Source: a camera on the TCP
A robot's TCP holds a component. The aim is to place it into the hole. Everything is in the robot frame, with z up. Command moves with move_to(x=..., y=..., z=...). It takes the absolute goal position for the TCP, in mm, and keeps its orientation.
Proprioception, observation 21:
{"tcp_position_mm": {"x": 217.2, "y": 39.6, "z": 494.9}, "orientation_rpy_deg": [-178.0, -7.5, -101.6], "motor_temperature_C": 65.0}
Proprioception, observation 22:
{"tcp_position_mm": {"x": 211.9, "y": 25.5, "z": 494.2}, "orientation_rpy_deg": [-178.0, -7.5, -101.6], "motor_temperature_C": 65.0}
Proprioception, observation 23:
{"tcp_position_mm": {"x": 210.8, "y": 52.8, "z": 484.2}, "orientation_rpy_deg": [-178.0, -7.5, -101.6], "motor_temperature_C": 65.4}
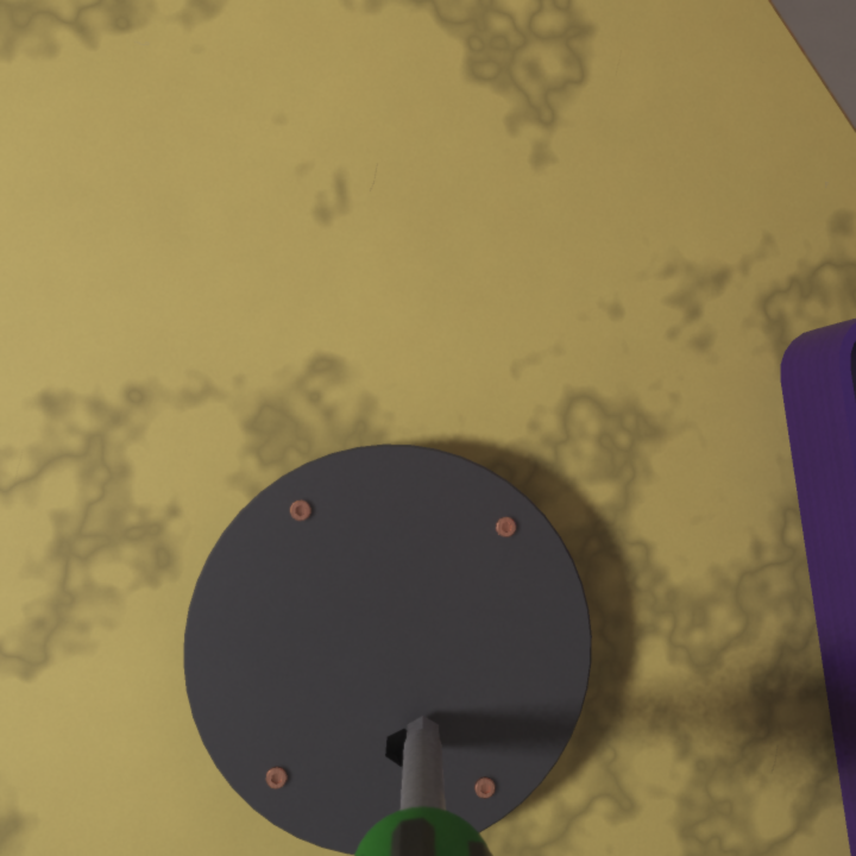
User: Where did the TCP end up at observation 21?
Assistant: {"x": 217.2, "y": 39.6, "z": 494.9}
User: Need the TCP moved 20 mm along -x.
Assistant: move_to(x=190.8, y=52.8, z=484.2)
